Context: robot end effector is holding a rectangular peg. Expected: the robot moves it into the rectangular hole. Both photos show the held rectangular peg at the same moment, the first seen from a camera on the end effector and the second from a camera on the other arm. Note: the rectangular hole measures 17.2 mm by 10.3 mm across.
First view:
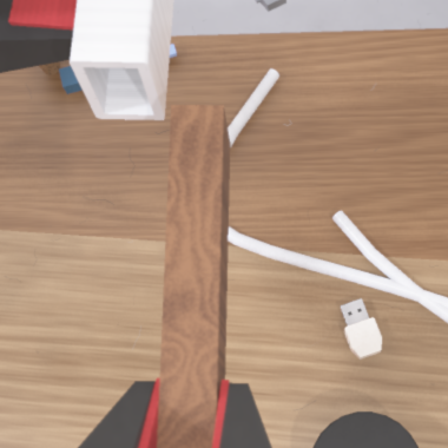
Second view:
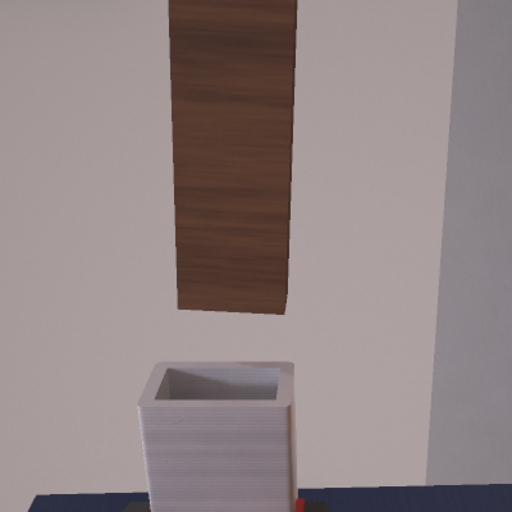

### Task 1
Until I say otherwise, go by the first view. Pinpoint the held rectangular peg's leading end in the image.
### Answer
[202, 125]
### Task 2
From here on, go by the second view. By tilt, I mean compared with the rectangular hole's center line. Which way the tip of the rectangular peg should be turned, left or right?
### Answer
It should be turned to the right.
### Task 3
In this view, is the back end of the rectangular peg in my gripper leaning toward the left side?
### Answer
No
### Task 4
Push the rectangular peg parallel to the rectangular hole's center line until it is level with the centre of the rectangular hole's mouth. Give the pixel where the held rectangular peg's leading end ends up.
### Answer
[236, 337]
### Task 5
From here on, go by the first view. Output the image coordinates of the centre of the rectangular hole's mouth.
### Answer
[120, 92]
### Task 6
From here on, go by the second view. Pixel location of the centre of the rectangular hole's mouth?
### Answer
[219, 383]
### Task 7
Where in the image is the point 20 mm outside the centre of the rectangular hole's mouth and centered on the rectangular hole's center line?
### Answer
[210, 251]
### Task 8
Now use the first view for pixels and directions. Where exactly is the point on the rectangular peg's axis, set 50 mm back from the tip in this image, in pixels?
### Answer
[194, 382]
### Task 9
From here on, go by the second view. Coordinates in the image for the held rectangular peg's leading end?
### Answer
[234, 301]
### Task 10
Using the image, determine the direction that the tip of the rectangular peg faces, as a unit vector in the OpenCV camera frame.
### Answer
[-0.06, 0.90, 0.44]
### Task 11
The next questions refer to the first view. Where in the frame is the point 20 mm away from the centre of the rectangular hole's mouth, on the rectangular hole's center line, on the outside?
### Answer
[111, 186]
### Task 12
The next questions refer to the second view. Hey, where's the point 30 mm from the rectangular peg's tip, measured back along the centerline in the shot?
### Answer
[235, 106]
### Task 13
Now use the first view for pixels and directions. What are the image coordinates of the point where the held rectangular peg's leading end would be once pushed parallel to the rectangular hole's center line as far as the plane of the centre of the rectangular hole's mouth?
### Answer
[204, 96]
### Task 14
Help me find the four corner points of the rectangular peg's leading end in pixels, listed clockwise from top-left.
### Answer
[171, 105], [223, 105], [230, 142], [183, 142]
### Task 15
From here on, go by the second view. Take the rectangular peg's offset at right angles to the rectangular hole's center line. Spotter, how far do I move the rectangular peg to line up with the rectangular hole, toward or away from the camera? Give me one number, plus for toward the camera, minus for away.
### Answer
+16.2 mm
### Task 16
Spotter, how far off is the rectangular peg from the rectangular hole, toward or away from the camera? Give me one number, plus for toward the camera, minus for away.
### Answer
-16.2 mm
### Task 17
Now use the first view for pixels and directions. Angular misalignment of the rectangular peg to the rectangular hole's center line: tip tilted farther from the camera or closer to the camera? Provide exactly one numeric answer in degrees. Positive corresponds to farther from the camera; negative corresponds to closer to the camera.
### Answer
-3
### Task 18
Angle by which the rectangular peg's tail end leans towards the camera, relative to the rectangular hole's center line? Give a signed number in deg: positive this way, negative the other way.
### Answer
-3
